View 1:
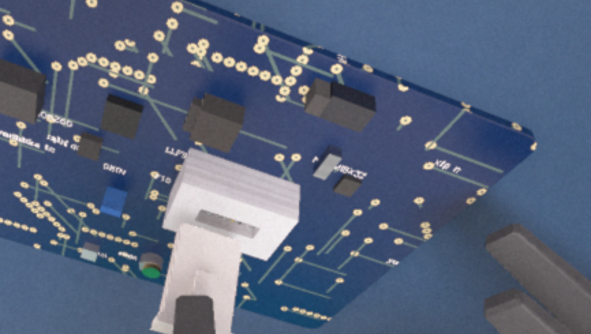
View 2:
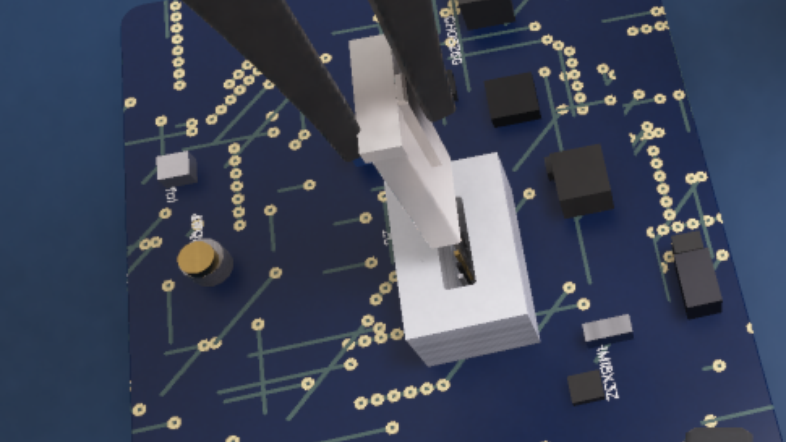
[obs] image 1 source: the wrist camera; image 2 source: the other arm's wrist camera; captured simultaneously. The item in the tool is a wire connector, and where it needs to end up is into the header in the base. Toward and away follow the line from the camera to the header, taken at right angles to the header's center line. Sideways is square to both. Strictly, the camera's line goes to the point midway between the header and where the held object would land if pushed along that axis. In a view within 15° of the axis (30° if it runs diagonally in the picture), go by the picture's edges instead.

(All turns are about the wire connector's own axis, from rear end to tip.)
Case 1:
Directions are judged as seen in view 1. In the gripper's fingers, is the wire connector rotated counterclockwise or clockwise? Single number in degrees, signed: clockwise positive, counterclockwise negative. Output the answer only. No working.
19

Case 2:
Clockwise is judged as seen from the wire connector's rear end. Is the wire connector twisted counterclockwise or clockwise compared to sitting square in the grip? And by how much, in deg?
19° clockwise

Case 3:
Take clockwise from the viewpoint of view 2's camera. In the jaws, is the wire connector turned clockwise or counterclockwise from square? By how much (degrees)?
19° clockwise

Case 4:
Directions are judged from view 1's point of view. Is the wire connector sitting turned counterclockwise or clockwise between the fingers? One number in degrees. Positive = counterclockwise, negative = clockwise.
-19
